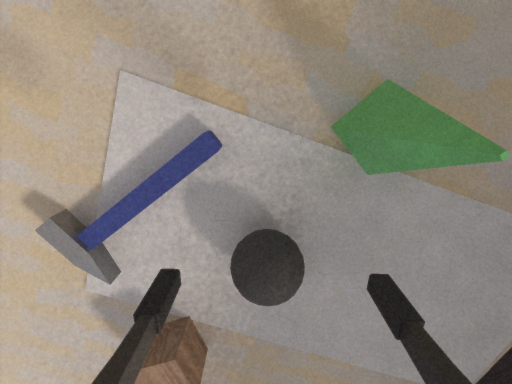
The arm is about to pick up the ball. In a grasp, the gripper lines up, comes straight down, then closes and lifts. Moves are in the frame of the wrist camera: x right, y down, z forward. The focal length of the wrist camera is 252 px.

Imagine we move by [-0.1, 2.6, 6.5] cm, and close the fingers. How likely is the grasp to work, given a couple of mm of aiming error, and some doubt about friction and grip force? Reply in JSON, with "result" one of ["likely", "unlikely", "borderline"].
{"result": "unlikely"}

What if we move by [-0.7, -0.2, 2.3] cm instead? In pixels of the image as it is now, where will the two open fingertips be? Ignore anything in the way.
[180, 261] and [339, 265]

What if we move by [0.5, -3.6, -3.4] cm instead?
[166, 214] and [419, 220]

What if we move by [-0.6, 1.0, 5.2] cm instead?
[193, 267] and [327, 270]

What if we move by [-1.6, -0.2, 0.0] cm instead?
[149, 273] and [335, 278]

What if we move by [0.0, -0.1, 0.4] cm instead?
[183, 272] and [364, 277]

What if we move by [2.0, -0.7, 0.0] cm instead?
[219, 262] and [405, 267]

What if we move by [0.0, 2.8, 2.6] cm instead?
[193, 307] and [348, 311]
